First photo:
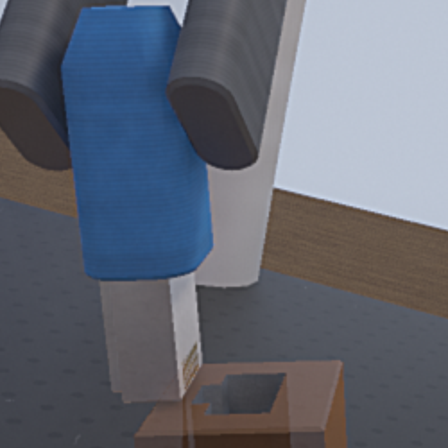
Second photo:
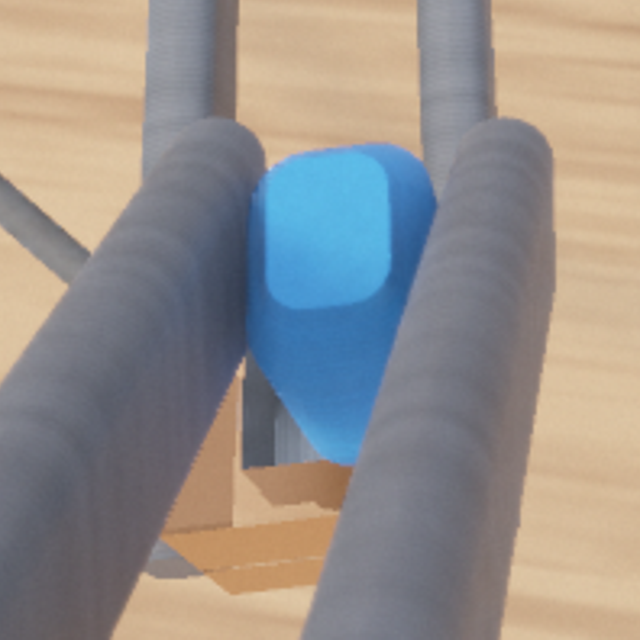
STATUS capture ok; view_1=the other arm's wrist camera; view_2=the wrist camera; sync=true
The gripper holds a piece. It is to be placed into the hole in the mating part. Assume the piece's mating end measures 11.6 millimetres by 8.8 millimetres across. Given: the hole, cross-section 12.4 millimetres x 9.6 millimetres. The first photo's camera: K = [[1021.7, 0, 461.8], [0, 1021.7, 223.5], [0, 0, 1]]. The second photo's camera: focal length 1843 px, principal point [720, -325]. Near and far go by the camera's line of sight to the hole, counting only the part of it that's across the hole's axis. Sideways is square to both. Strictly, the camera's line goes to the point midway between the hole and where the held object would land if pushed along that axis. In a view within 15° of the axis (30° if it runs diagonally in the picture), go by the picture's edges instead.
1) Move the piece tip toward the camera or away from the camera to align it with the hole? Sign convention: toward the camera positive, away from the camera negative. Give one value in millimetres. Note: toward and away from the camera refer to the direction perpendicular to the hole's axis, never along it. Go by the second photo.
-7.5
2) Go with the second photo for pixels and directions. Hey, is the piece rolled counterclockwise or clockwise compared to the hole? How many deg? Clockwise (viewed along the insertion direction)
1° counterclockwise
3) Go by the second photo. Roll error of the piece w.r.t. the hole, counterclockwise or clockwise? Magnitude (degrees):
1° counterclockwise
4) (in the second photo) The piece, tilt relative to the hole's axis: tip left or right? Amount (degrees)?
1° left
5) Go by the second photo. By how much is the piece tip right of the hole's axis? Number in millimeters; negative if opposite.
7.7
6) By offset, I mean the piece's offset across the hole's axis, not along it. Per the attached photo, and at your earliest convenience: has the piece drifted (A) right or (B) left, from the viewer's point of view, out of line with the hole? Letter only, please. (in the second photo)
A
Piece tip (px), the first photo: [164, 383]
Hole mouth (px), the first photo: [247, 392]
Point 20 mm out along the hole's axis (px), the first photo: [235, 227]
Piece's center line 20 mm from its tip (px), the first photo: [148, 220]
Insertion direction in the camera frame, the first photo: [0.02, 0.97, 0.22]
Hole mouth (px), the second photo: [286, 388]
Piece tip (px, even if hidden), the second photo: [408, 405]
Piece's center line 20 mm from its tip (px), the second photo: [377, 336]
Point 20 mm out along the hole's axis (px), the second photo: [239, 320]
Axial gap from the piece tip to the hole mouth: 0.4 mm
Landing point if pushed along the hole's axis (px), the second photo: [409, 406]
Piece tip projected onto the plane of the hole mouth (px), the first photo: [164, 386]
